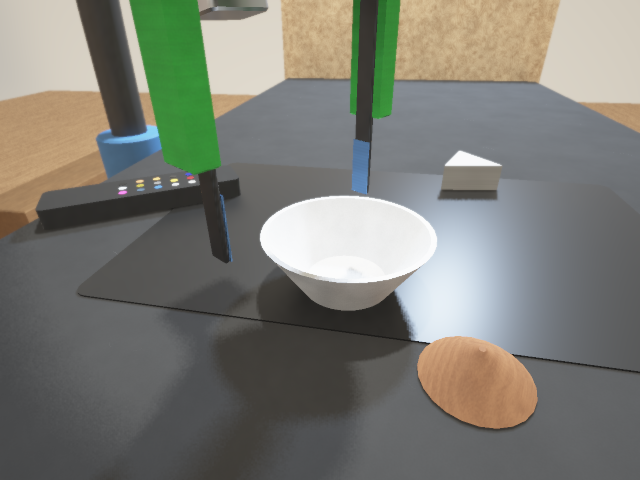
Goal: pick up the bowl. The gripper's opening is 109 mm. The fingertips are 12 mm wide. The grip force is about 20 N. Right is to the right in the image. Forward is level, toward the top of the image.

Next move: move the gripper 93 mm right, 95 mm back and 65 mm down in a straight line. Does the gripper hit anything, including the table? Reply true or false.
true
